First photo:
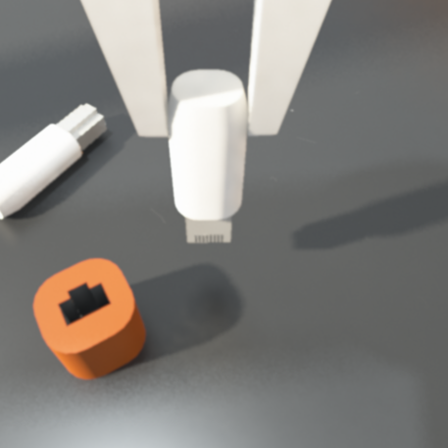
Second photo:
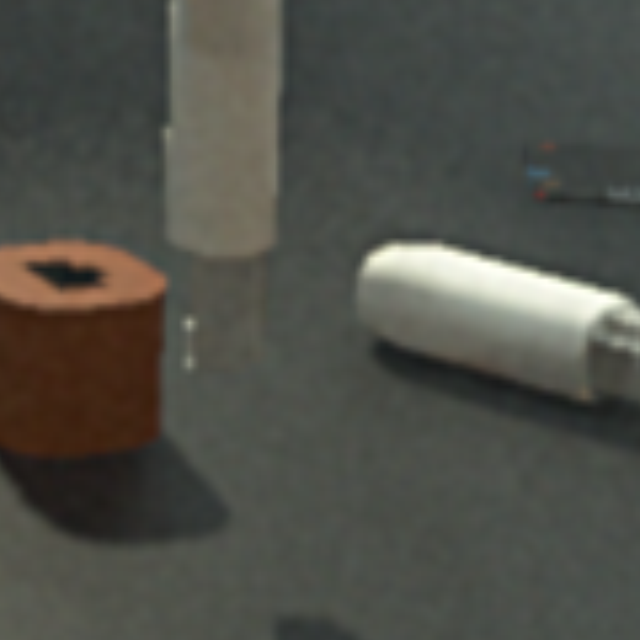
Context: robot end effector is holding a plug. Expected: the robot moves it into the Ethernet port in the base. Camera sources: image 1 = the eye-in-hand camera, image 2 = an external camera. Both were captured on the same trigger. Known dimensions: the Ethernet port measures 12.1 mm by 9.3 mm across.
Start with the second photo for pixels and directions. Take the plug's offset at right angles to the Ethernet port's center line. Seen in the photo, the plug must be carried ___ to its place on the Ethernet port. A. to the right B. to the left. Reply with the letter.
B
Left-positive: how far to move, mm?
20 mm
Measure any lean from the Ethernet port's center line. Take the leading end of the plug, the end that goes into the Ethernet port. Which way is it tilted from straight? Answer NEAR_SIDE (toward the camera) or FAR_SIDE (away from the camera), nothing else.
FAR_SIDE
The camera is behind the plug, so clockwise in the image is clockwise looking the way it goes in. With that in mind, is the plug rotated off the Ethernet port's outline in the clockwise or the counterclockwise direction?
It's rotated off in the clockwise direction.
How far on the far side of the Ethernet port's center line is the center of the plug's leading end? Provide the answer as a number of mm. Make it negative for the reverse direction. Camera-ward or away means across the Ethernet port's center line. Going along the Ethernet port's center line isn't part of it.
-32
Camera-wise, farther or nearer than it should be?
Nearer
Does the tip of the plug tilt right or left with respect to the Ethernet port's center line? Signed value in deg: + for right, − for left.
1
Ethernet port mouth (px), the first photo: (84, 303)
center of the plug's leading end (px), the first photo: (208, 232)
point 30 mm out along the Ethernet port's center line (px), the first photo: (48, 240)
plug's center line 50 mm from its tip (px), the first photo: (207, 92)
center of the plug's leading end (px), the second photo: (217, 354)
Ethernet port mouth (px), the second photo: (62, 275)
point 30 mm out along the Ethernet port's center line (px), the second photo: (69, 49)
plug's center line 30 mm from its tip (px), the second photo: (223, 117)
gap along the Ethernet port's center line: 2 mm
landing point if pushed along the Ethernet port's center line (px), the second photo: (217, 369)
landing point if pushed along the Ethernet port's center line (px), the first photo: (209, 236)
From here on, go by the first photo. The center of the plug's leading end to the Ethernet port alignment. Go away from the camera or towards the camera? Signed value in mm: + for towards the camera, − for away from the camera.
9
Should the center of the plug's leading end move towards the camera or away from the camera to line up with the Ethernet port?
towards
